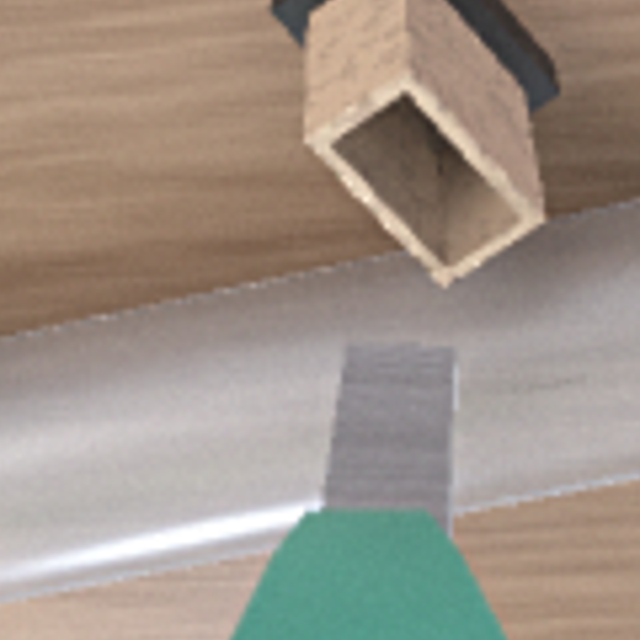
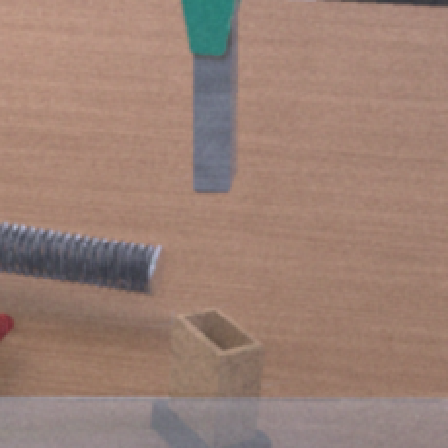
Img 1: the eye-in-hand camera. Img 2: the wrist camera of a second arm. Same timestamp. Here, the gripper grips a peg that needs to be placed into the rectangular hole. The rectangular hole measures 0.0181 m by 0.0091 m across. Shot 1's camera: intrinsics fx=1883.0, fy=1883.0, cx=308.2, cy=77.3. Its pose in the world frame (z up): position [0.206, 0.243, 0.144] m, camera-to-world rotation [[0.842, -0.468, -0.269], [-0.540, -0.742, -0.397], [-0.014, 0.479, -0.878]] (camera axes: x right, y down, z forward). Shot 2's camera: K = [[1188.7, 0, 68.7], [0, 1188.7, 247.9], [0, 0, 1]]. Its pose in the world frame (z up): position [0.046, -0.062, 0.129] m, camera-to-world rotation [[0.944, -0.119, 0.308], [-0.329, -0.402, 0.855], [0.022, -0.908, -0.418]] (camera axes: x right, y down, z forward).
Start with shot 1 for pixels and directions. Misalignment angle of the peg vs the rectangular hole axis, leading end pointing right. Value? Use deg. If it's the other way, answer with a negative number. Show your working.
Leading end at (401, 437)
10 mm back along its center line: (394, 514)
If it were straight, that would be at (405, 527)
The difference has a component of 10.0 px left
At about 14.01 px/mm, that's 10.0 / 14.01 = 0.7 mm
Its tail end leans asin(0.7 / 10) = 4° that way, so its leading end points right
=> 4
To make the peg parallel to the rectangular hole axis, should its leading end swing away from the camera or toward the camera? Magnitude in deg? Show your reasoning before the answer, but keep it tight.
If it were straight, the peg would be seen about 39° from end-on
It's seen about 33° from end-on
Its tail end leans 39 - 33 = 6° toward the camera, so its leading end points away from the camera
=> Toward, 6°
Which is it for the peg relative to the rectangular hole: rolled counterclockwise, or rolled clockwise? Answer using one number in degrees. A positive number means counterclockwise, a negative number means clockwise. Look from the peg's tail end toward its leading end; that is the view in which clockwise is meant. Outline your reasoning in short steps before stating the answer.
Across its leading end, its midline runs from (358, 435) to (443, 438)
Matched to the rectangular hole, that would run from (367, 458) to (434, 416)
So it's rolled about 38° clockwise
=> -38
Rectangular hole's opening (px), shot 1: (427, 183)
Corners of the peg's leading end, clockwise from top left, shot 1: (357, 347), (444, 350), (442, 523), (359, 520)
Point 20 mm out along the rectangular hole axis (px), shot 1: (436, 308)
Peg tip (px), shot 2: (215, 184)
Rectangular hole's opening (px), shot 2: (218, 329)
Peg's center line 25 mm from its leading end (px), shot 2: (215, 73)
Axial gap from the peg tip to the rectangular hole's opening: 36.7 mm
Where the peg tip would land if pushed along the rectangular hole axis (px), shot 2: (203, 327)
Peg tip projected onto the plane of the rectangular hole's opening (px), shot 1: (389, 182)
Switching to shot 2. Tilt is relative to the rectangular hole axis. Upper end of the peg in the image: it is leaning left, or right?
left
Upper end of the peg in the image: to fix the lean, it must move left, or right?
right
